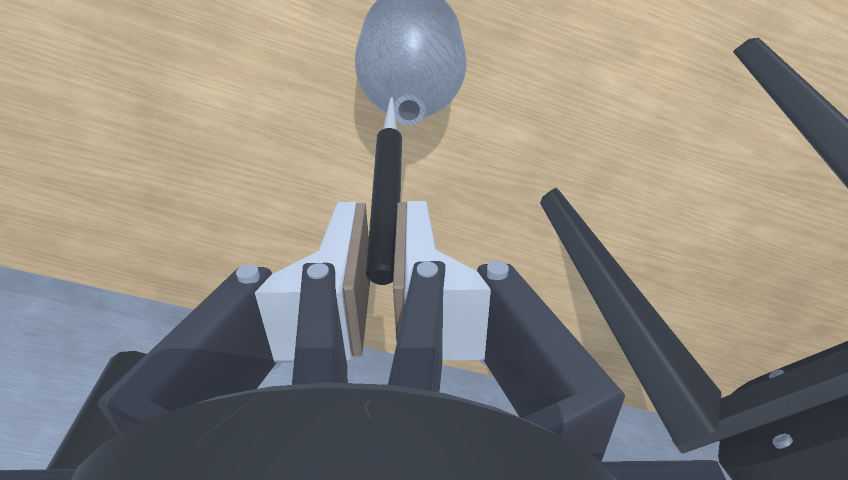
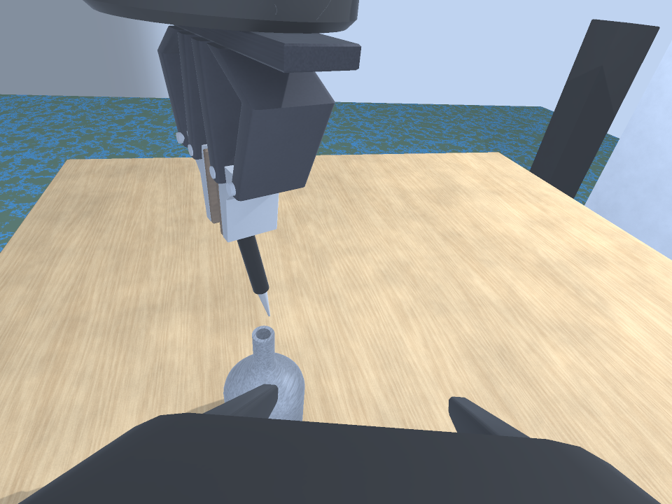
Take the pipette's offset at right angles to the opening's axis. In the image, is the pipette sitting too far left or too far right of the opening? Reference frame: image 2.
Right
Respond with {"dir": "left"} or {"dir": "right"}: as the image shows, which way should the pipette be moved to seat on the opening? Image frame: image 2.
{"dir": "left"}
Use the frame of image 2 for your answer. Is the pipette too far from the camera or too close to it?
Too far from the camera, by 8 mm.
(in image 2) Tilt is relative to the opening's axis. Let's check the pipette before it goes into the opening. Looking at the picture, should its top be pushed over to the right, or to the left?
Right
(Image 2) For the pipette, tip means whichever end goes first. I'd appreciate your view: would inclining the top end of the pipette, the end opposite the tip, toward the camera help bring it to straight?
No
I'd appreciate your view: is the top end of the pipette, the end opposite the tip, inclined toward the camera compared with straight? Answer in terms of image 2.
Yes
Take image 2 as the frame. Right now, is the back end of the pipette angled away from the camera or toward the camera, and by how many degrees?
Toward the camera, 5 degrees
